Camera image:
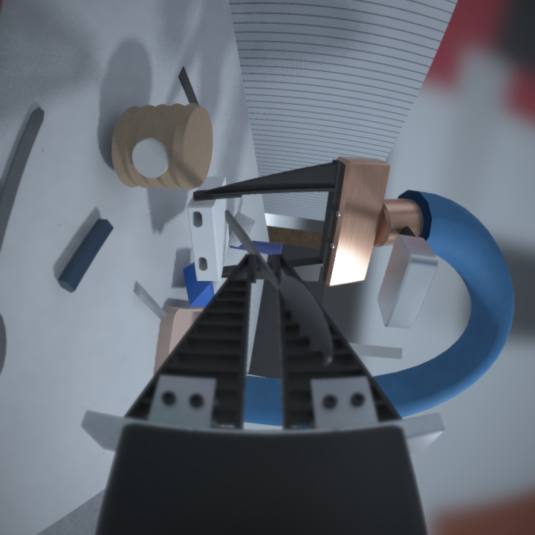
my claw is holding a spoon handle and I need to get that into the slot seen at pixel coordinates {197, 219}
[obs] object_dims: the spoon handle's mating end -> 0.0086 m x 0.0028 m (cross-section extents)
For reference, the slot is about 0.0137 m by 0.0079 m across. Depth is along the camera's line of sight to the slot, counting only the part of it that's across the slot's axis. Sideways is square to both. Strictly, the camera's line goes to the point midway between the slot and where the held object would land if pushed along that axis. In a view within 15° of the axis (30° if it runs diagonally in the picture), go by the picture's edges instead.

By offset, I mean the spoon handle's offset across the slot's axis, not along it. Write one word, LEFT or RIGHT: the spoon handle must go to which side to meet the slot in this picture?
LEFT
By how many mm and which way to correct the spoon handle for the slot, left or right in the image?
18.1 mm left
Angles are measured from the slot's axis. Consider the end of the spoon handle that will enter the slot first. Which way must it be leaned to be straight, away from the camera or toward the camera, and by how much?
Toward the camera, 12°
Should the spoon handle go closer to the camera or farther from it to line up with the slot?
Farther
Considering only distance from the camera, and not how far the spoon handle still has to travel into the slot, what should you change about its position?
Move it farther from the camera
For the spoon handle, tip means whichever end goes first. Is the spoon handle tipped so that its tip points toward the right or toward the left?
Its tip points toward the left.
